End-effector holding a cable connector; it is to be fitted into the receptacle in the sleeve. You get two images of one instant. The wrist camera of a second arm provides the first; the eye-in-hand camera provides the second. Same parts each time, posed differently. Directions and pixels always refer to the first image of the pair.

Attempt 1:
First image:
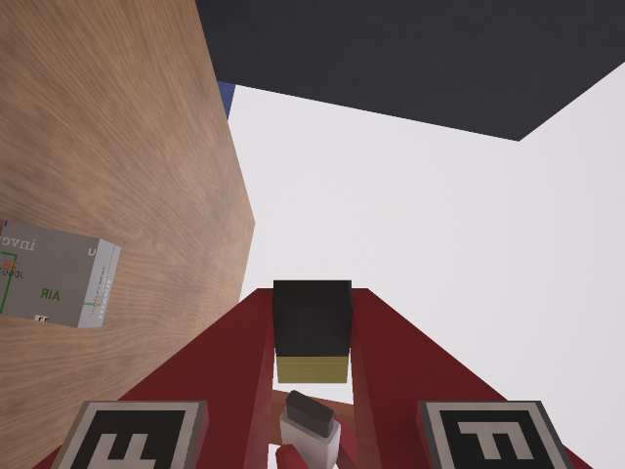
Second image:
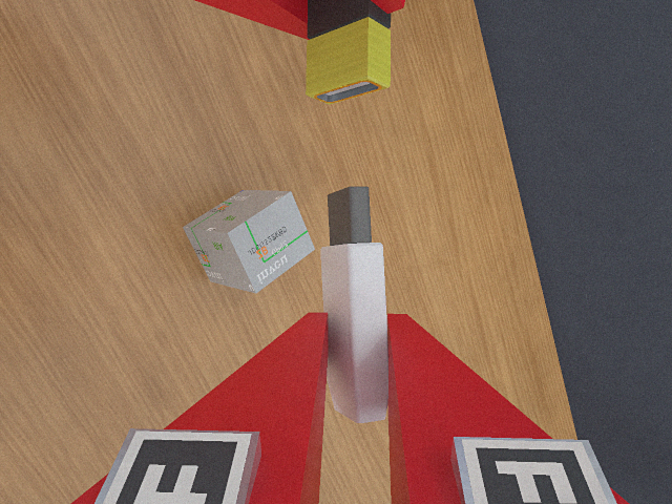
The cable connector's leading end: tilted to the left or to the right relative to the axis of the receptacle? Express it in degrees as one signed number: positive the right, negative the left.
0
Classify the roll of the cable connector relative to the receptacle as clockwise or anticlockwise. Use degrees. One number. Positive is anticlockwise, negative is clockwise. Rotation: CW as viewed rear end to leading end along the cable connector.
29
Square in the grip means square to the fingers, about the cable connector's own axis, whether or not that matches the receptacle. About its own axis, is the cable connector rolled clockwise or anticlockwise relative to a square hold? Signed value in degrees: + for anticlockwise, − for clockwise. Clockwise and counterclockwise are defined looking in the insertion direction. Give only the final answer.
-23
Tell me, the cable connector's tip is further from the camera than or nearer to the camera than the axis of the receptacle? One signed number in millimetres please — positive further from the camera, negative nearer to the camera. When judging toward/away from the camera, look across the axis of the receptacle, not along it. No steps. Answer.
1.4
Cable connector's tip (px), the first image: (309, 406)

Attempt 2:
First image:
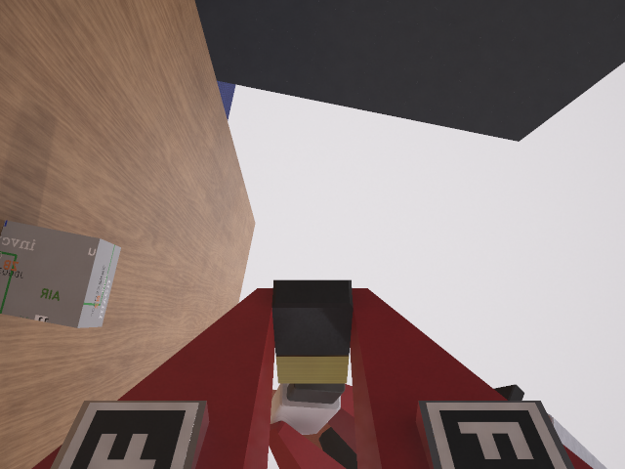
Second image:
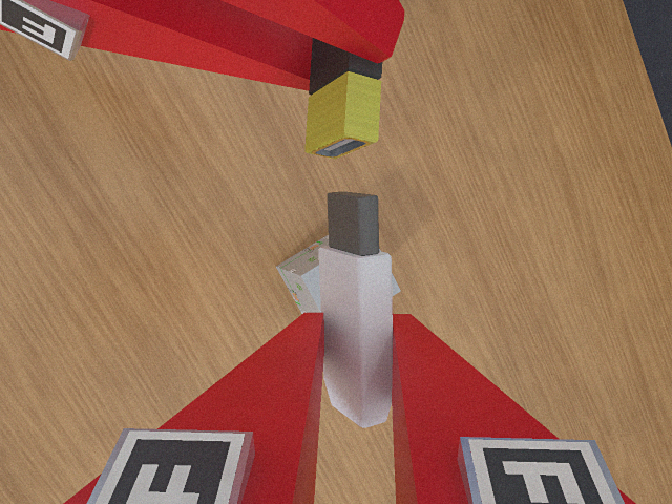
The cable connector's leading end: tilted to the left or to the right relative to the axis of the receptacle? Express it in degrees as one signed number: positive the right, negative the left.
12
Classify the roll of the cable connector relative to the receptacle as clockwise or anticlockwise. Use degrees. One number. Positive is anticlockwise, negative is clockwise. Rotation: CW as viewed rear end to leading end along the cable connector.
-1
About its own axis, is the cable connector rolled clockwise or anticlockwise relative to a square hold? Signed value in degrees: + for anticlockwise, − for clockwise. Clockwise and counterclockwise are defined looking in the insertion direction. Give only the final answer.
-32
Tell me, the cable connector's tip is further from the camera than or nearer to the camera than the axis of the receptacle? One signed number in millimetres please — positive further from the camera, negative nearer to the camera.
2.4
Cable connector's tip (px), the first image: (319, 382)

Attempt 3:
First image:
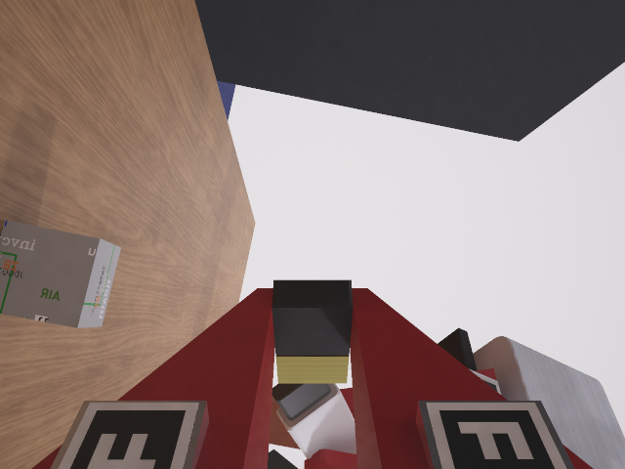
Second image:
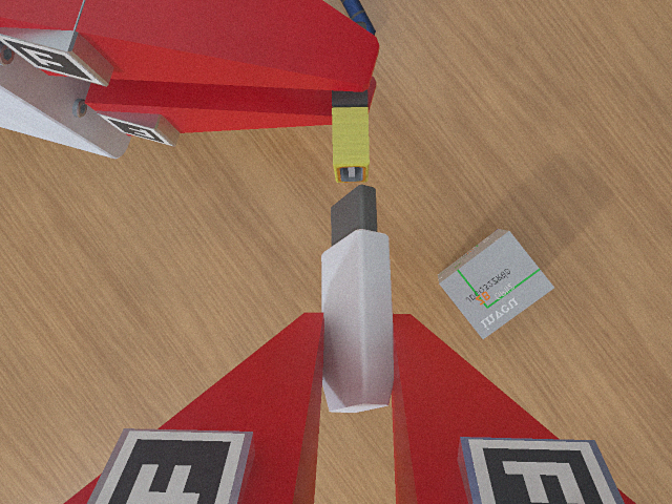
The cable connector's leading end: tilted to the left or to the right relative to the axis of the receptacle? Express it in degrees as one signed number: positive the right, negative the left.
-16
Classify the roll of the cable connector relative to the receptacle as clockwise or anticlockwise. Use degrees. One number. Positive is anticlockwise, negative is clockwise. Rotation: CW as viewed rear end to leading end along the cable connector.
-32
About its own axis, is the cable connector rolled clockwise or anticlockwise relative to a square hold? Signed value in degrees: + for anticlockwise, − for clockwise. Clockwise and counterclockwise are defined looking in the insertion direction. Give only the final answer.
-31
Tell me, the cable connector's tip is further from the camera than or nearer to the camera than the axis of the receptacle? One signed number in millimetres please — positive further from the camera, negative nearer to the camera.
0.2
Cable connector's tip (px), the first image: (295, 379)
